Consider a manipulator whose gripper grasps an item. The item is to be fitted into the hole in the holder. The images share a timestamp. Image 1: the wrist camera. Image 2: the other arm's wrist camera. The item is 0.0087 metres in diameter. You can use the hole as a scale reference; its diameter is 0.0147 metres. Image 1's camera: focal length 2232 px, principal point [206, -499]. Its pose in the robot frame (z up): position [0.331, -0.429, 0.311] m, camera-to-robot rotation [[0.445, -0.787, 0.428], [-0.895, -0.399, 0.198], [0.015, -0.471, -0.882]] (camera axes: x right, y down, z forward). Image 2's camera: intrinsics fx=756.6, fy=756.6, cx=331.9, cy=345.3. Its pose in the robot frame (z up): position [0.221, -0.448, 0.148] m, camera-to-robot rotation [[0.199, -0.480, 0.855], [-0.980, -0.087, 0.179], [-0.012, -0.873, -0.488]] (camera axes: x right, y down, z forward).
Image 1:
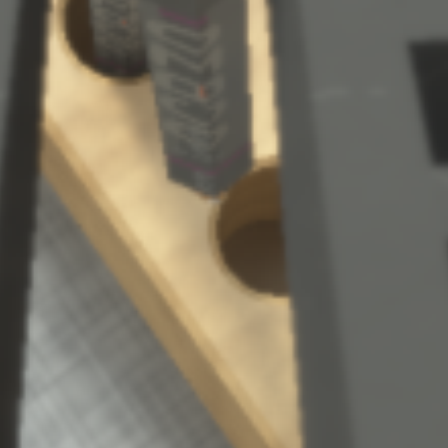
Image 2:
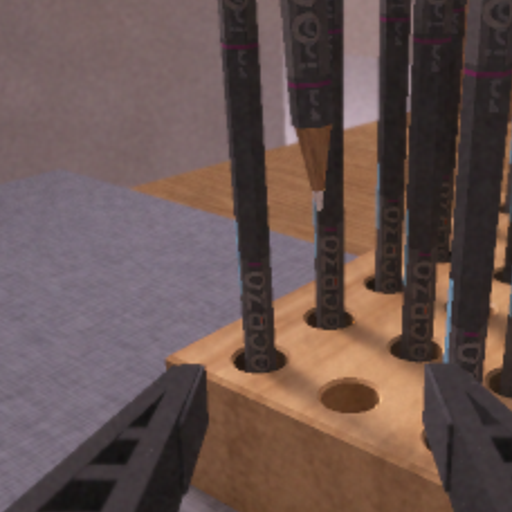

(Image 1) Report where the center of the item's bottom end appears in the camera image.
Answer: [213, 200]
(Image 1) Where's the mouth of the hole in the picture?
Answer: [279, 228]
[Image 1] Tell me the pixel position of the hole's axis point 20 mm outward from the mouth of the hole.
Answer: [288, 194]
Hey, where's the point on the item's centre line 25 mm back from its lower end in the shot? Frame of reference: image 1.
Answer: [205, 124]
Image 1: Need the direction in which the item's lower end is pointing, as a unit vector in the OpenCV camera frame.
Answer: [0.03, 0.52, 0.85]
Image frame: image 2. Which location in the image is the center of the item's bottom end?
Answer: [319, 210]
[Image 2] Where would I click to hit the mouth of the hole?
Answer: [350, 394]
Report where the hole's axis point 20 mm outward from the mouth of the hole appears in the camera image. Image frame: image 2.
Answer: [350, 324]
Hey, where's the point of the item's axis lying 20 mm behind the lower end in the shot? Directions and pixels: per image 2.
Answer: [311, 112]
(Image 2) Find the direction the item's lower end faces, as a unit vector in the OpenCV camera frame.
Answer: [0.07, 0.89, 0.45]
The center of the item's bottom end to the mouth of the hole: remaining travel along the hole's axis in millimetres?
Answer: 51.5 mm
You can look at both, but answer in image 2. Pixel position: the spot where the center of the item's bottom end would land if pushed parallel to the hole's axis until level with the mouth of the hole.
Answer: [323, 414]
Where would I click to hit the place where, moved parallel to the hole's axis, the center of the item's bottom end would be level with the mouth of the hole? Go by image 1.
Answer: [205, 288]
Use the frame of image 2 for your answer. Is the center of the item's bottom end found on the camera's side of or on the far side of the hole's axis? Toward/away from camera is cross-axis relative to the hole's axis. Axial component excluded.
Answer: camera's side
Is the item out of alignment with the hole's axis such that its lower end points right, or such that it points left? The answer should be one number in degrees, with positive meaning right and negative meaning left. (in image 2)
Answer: 3
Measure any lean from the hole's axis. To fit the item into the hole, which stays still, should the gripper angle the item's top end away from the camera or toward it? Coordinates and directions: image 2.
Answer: Angle the top end 3 degrees toward the camera.
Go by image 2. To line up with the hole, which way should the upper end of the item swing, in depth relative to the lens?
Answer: Toward the lens
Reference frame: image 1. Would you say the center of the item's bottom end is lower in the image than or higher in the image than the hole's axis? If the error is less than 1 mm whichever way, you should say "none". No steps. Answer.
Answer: lower
